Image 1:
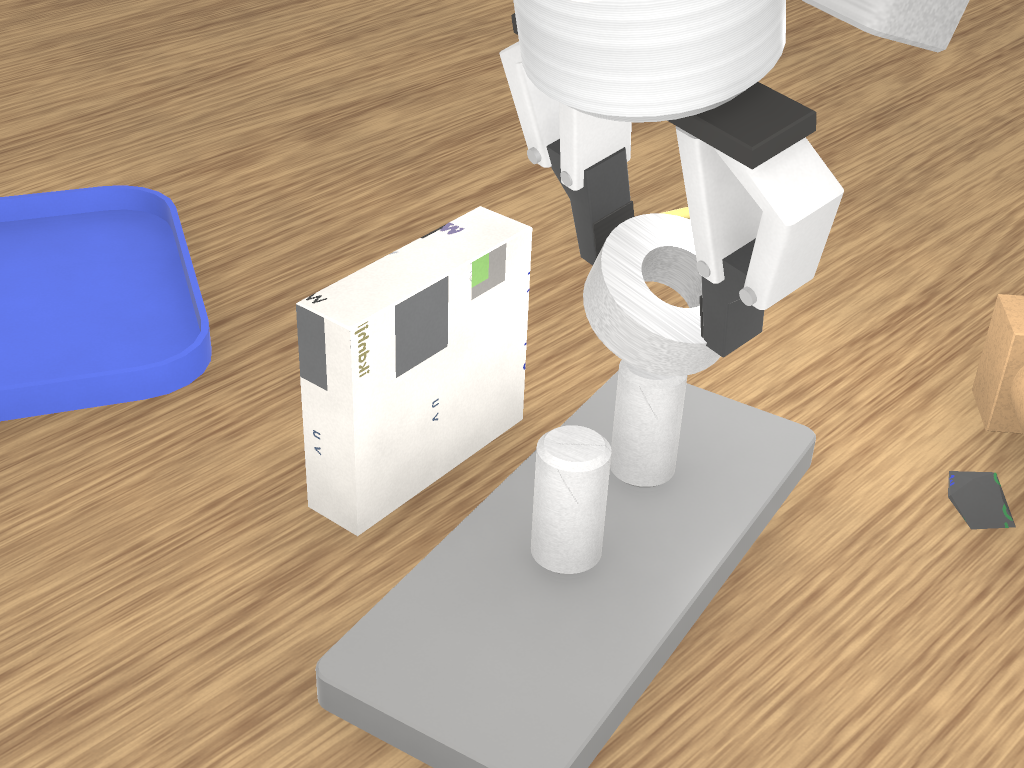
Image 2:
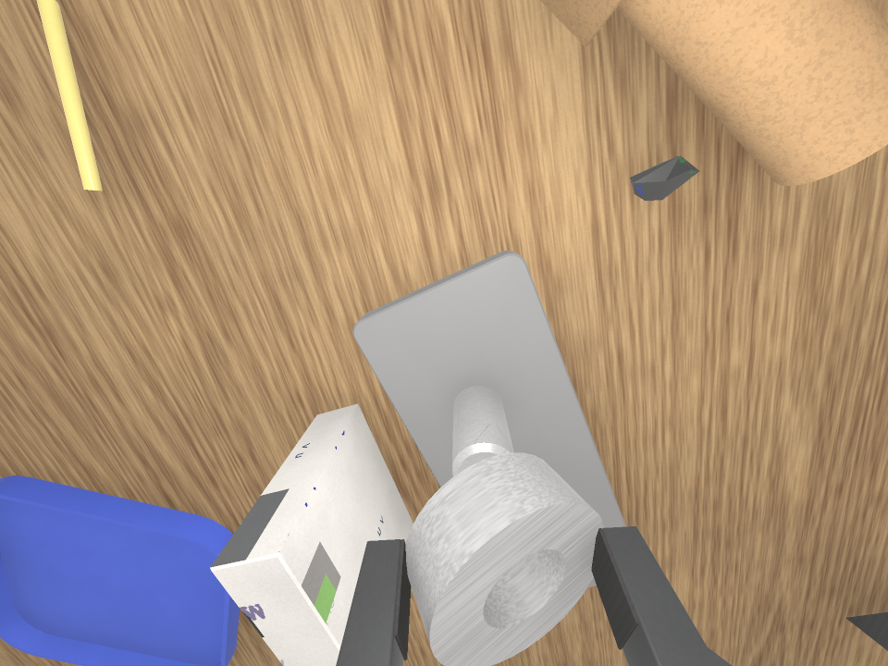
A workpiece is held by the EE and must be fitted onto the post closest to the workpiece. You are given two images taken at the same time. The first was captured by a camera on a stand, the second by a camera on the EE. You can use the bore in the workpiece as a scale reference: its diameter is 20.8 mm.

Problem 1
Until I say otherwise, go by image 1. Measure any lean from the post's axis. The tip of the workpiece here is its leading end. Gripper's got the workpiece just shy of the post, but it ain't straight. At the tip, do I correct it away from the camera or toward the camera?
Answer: Toward
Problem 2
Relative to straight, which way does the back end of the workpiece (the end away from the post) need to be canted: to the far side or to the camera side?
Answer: Far side
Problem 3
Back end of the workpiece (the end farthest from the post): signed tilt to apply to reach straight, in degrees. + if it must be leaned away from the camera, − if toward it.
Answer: 20°
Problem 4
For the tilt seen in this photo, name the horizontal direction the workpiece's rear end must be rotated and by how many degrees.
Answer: Left, 16°
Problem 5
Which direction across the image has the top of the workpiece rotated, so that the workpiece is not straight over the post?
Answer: Right
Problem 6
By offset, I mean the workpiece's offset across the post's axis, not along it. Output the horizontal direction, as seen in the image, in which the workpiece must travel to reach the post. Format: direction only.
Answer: right
